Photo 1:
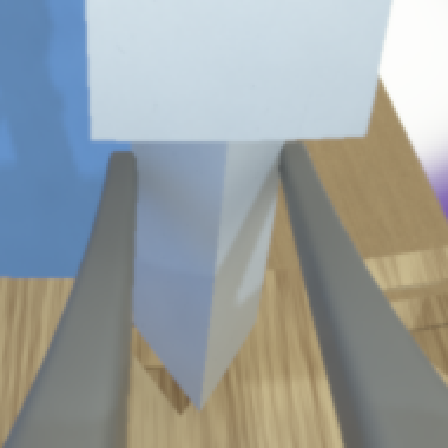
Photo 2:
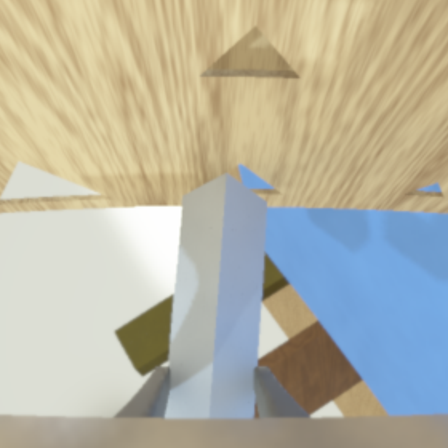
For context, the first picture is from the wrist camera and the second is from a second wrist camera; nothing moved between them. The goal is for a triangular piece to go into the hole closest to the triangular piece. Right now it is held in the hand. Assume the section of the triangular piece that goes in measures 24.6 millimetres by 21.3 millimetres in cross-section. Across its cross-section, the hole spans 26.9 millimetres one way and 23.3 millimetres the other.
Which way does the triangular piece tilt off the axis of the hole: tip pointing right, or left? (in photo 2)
Right
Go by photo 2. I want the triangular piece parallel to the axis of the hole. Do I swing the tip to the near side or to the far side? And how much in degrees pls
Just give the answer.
Far side, 1°
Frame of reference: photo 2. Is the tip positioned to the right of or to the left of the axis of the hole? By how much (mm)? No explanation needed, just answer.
Left, 4 mm
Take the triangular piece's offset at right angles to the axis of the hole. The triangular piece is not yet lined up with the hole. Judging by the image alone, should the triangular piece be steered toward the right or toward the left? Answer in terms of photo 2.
Toward the right
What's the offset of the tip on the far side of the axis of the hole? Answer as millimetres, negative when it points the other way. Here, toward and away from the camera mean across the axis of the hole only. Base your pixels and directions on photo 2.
-2
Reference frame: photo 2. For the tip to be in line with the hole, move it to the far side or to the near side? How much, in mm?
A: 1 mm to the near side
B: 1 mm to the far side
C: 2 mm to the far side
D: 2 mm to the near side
C
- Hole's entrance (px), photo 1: (177, 351)
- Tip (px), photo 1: (196, 351)
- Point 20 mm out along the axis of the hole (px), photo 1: (173, 301)
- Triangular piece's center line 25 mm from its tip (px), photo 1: (202, 284)
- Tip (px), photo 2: (225, 190)
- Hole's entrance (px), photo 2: (238, 184)
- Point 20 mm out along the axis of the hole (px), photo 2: (239, 253)
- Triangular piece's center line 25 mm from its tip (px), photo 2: (219, 279)
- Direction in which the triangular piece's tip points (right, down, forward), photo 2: [0.07, -0.99, 0.07]
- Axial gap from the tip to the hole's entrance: 3 mm
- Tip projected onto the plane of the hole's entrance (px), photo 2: (225, 182)
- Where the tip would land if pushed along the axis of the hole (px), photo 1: (196, 357)
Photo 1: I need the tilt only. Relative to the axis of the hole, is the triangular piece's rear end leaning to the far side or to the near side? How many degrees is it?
Far side, 1°
